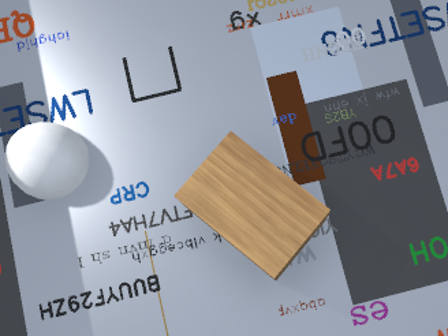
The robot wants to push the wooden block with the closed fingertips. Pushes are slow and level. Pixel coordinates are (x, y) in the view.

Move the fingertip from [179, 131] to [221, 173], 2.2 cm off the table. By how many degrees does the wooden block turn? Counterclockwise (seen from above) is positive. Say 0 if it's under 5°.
0
